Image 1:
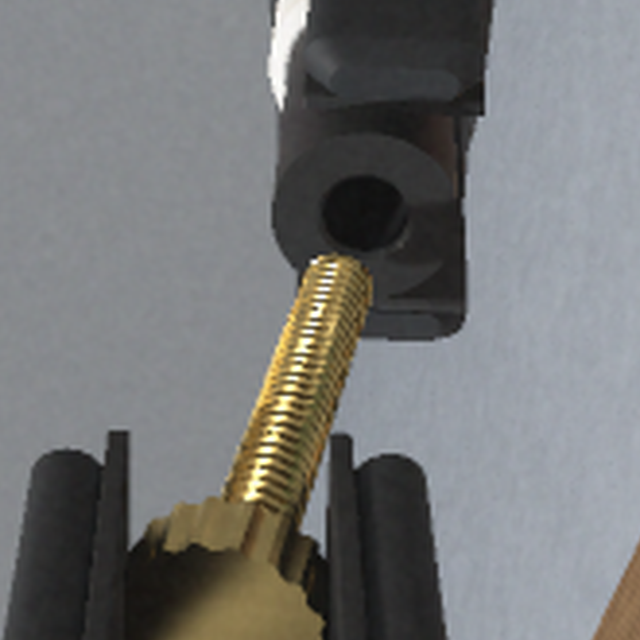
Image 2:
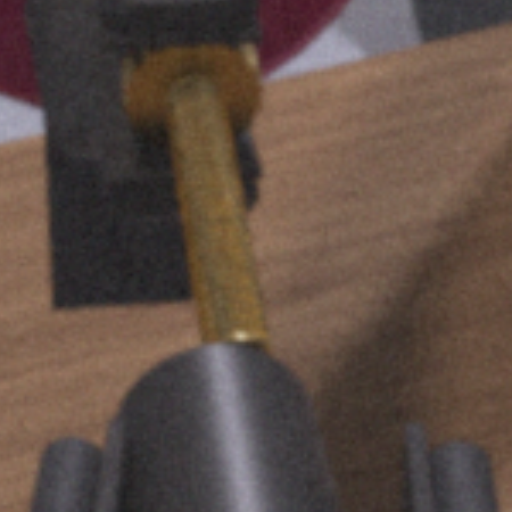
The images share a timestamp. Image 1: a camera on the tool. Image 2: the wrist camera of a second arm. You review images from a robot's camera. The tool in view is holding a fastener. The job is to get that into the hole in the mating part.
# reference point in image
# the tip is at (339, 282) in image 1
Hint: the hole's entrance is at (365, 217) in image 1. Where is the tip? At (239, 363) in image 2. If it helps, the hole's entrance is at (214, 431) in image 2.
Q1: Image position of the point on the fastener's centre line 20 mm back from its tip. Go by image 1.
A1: (281, 452)

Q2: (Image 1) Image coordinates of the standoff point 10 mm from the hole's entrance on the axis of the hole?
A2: (363, 291)

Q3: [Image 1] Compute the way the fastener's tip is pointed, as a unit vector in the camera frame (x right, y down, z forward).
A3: [0.21, -0.36, 0.91]

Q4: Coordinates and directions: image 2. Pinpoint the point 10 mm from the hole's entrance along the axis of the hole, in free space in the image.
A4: (199, 347)

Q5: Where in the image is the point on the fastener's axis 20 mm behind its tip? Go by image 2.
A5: (209, 188)

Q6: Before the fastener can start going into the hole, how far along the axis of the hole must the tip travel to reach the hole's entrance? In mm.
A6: 5.2 mm

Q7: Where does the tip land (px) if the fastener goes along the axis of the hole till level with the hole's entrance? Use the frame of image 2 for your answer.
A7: (249, 408)

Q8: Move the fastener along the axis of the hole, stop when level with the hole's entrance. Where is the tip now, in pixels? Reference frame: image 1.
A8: (341, 244)

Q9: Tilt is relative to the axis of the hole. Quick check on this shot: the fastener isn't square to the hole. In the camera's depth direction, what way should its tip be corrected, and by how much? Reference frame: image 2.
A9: Toward the camera, 9°

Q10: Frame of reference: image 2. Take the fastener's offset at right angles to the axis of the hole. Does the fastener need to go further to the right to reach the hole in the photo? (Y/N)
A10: N

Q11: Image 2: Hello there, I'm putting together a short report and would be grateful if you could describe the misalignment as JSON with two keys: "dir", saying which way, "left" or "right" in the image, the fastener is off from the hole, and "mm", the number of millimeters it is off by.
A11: {"dir": "right", "mm": 2.5}

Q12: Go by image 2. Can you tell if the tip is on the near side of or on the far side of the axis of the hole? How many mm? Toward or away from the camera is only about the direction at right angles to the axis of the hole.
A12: 1.2 mm to the near side

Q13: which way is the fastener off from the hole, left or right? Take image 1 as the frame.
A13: left

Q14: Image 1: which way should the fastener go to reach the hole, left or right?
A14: right

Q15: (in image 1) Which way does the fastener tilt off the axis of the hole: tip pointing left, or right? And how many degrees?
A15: 9 deg right
